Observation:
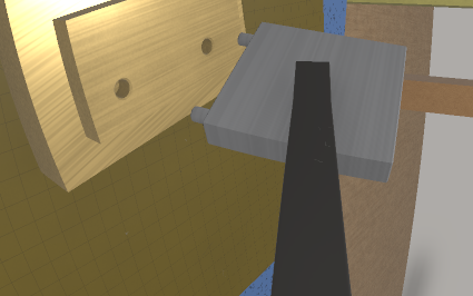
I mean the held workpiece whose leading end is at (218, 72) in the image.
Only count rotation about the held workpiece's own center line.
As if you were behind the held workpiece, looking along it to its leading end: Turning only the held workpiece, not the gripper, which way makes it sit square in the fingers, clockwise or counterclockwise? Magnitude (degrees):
Clockwise, 1°
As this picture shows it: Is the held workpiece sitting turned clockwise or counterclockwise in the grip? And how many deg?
Counterclockwise, 1°
